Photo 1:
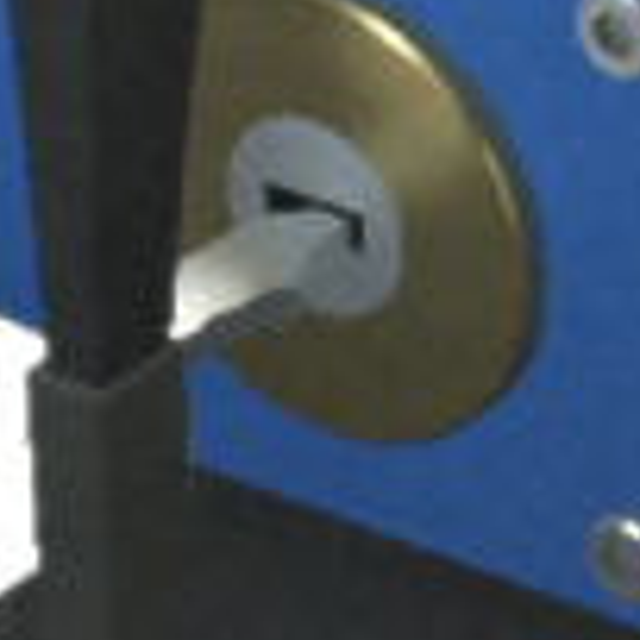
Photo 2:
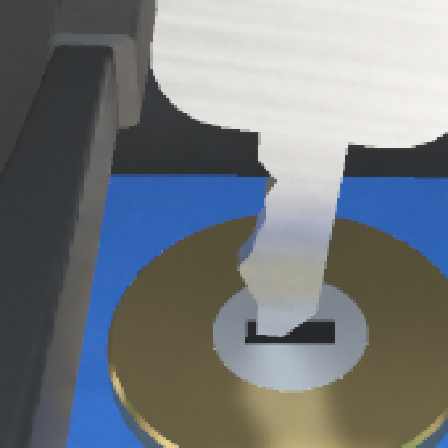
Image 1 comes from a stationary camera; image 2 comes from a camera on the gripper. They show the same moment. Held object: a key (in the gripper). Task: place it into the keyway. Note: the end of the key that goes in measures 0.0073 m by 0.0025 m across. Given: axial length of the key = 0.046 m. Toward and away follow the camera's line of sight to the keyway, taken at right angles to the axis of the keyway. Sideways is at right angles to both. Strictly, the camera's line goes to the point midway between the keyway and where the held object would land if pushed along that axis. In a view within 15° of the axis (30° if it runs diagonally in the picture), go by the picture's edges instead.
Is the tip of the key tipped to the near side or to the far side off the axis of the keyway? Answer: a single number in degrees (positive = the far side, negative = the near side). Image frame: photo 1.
-9
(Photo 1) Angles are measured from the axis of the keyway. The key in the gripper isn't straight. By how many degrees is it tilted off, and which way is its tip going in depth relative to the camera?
9°, tip toward the camera
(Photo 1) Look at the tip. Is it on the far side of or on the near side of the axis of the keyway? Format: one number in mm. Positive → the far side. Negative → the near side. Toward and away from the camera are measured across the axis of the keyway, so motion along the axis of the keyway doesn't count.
-1.1
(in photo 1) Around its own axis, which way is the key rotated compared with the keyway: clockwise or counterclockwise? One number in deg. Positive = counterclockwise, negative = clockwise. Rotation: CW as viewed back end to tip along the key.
-1
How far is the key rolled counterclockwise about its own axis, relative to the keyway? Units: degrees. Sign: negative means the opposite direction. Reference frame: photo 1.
-1
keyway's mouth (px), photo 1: (315, 217)
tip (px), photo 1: (335, 233)
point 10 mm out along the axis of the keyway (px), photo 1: (213, 285)
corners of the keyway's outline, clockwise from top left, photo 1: (264, 179), (364, 214), (366, 254), (266, 219)
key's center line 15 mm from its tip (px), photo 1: (157, 342)
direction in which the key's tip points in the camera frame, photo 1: [0.64, -0.47, 0.61]
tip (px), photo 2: (269, 325)
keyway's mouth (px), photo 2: (290, 332)
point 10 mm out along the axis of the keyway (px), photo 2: (290, 244)
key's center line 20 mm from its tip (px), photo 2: (302, 134)
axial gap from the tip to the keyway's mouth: 0.4 mm
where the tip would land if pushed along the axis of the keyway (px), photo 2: (269, 328)
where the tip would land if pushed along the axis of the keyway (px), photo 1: (339, 230)
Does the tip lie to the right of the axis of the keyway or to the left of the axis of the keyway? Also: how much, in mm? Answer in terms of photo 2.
1.8 mm left
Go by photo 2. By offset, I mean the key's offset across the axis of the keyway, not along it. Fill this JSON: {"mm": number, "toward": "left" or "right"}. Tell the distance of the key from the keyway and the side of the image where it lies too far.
{"mm": 1.8, "toward": "left"}
